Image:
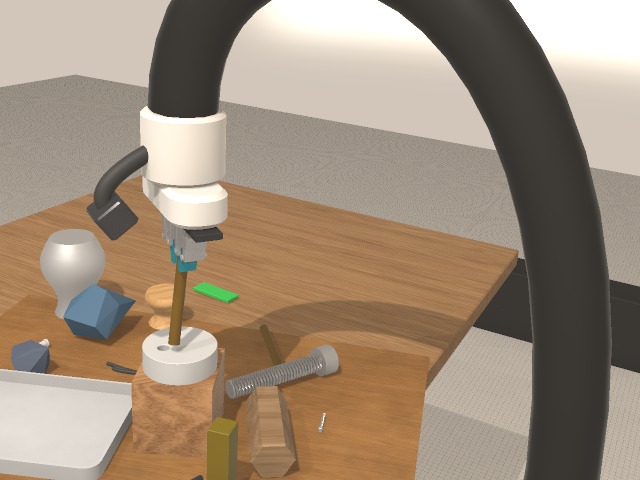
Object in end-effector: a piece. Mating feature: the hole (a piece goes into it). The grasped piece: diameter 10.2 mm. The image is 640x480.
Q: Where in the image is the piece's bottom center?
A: (173, 343)
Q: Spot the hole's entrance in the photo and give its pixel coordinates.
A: (163, 347)
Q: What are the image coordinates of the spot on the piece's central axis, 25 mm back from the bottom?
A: (176, 316)
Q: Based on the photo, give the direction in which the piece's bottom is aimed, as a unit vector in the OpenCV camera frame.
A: [-0.13, 0.97, 0.18]
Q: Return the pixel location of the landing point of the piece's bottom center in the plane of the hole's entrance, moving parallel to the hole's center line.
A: (174, 351)
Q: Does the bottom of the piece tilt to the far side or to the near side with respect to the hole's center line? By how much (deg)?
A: 10 degrees to the near side
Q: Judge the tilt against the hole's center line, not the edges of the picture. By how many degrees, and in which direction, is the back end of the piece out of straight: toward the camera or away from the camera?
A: 10°, away from the camera
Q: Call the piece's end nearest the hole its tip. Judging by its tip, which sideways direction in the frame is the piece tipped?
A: Left
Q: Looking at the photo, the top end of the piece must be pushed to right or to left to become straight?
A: left
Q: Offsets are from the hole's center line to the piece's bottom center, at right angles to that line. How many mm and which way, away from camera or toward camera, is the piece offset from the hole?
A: 7.9 mm toward the camera.
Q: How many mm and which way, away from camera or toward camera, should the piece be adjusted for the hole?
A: 7.9 mm away from the camera.
